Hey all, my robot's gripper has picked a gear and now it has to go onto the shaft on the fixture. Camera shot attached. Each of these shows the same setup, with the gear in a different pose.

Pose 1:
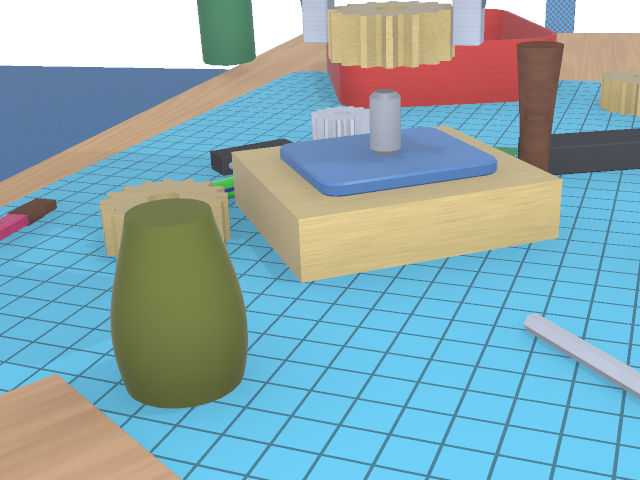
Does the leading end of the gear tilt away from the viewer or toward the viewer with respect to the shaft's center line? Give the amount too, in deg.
0°
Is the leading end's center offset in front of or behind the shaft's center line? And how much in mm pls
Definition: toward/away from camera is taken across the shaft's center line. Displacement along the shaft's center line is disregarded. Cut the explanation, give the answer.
5.5 mm behind
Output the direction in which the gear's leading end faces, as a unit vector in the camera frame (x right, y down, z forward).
[0.04, 0.93, 0.36]

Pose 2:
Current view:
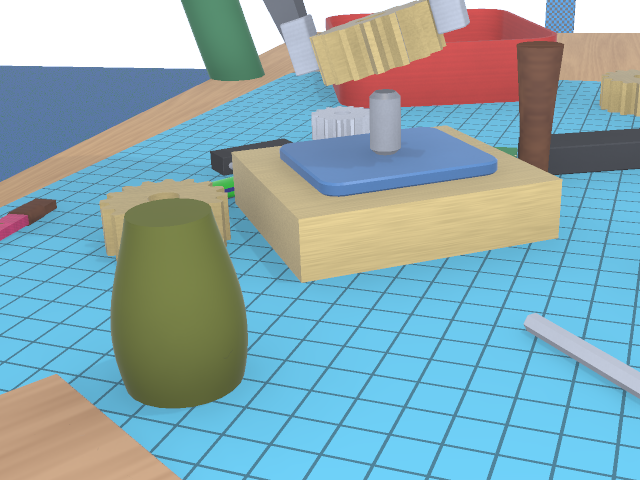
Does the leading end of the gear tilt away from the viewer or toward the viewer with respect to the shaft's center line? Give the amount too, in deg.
4° toward
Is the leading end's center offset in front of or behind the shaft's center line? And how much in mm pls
0.0 mm
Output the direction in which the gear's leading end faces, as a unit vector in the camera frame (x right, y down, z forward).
[0.31, 0.91, 0.26]

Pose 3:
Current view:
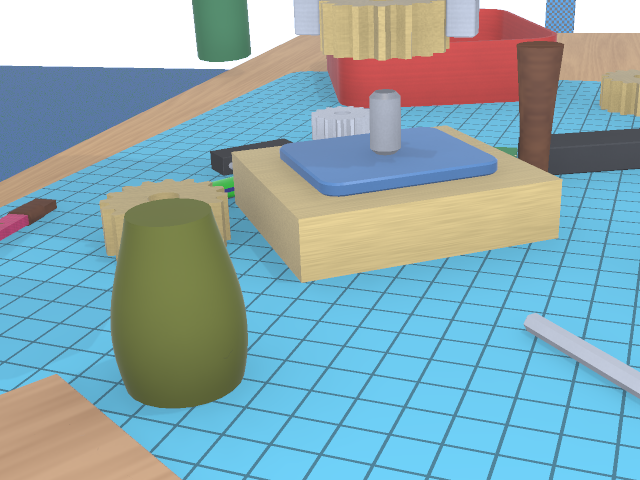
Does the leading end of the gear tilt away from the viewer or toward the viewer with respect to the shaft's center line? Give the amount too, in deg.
0°
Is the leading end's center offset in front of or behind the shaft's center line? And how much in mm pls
0.0 mm
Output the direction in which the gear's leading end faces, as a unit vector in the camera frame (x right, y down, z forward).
[0.04, 0.93, 0.36]

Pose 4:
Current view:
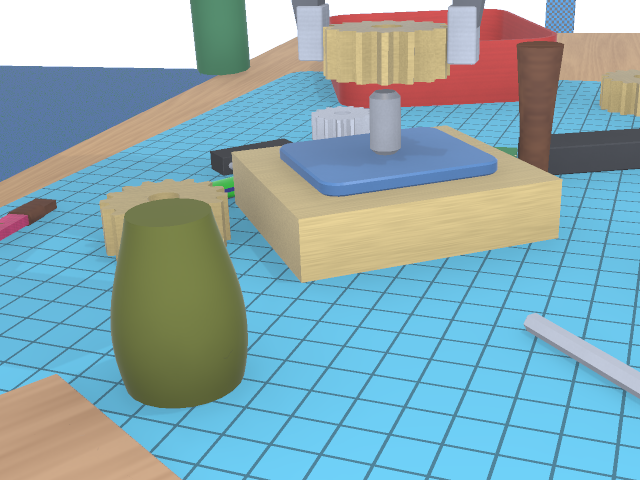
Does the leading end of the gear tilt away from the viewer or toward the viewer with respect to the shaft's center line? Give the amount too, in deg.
2° toward
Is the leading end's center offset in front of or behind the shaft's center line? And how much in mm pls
2.8 mm behind
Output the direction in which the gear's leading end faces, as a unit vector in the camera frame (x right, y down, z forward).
[0.02, 0.94, 0.33]

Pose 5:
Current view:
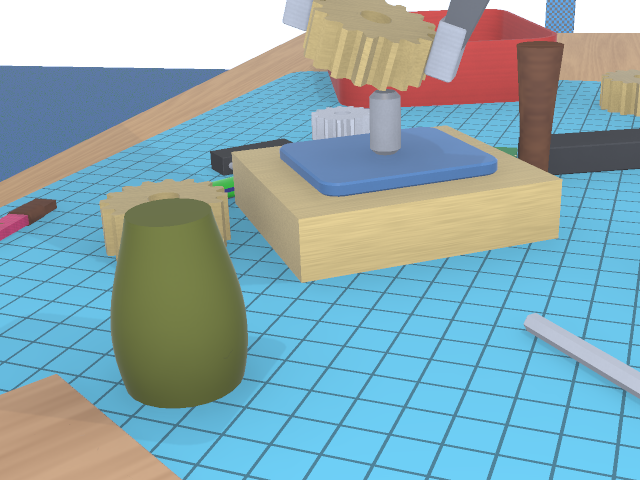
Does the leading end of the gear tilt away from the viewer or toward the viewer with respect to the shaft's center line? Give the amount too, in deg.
11° away
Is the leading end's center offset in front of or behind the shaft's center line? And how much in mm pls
2.8 mm behind
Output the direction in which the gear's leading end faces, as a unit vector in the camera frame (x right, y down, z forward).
[-0.22, 0.82, 0.54]

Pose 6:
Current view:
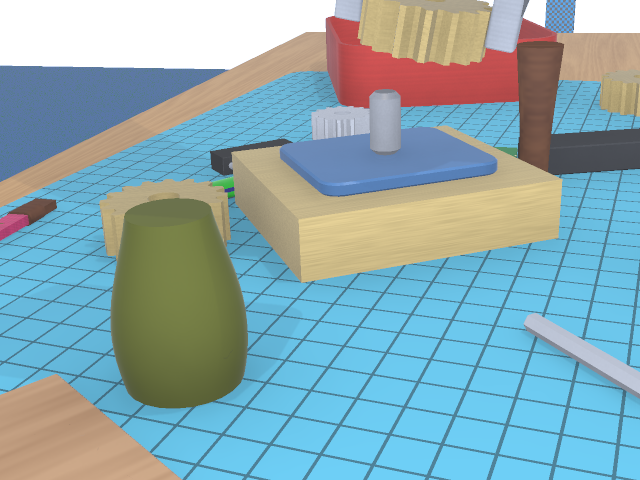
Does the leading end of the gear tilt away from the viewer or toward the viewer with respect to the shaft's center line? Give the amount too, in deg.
4° away
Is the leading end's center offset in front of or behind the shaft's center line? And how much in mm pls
2.9 mm behind
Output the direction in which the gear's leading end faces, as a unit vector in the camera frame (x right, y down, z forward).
[-0.13, 0.89, 0.44]

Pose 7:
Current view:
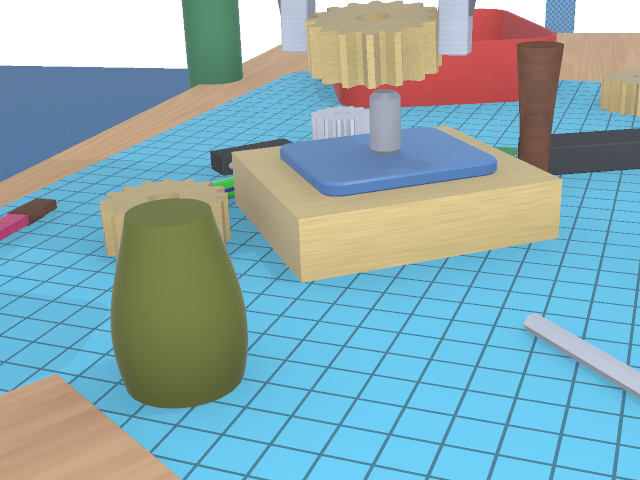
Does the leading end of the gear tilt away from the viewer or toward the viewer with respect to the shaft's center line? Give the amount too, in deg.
7° away
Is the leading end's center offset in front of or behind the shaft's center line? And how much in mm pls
13.9 mm in front
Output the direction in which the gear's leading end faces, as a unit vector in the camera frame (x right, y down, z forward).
[0.07, 0.88, 0.47]

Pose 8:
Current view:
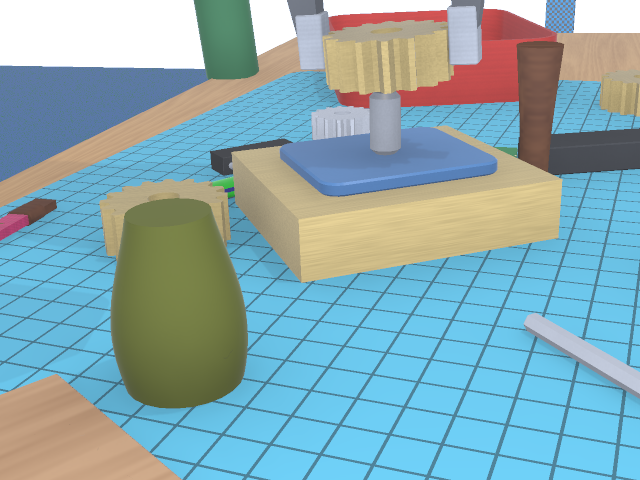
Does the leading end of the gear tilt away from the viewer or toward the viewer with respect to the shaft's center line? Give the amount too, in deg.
1° away
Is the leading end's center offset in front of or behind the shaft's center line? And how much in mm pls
0.5 mm in front
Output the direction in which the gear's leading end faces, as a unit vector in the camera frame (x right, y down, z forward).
[0.10, 0.92, 0.37]
